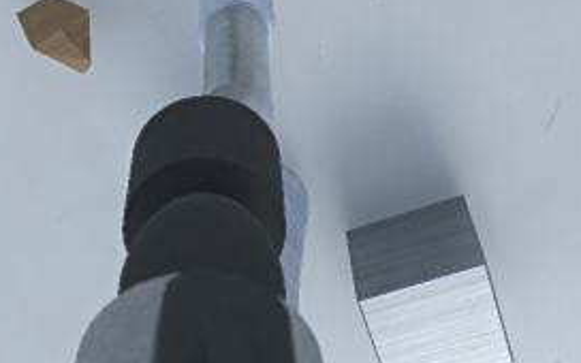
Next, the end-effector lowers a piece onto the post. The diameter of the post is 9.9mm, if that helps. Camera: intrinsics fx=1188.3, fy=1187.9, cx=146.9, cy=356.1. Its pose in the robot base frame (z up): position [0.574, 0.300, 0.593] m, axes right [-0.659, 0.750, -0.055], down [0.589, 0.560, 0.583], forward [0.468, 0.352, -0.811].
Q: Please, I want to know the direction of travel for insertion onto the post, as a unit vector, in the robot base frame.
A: [0.00, 0.00, -1.00]
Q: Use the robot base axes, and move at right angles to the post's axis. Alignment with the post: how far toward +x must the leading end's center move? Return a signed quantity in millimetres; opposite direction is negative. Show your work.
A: Move to the right ≈ 4.0 mm, along [-0.68, 0.73, 0.00]
Move further from the camera ≈ 1.5 mm, along [0.73, 0.68, 0.00]
x: 4.0 × -0.68 + 1.5 × 0.73 = -1.6 mm
Answer: -1.6
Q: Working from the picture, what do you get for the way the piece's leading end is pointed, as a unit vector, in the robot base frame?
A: [0.00, 0.00, -1.00]
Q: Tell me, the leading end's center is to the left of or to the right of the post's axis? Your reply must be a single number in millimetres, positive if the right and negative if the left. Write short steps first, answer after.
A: Leading end at (206, 164), post at (237, 115)
Gap along the axis ≈ 17.6 mm
Pushed straight on, it lands at (208, 105)
Its miss has a component of 29.3 px to the left
Scale that way ≈ 7.35 px/mm
Offset = 29.3 / 7.35 = 4.0 mm
Answer: -4.0
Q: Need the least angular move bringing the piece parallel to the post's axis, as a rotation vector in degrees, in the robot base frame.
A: [0, 0, 0]
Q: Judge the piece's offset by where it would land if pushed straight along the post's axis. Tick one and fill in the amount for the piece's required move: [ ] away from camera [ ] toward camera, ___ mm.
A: Away from camera, 1.5 mm
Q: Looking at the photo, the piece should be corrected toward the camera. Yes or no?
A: No
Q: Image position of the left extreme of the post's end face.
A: (201, 115)
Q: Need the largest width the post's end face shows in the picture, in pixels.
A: 73 px
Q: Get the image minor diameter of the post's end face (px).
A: 67 px
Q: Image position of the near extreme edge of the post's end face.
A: (237, 81)
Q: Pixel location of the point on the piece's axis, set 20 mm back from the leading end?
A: (203, 245)
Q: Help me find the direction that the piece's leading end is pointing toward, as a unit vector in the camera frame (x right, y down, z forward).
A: [0.06, -0.58, 0.81]
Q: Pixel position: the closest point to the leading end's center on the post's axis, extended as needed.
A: (238, 174)
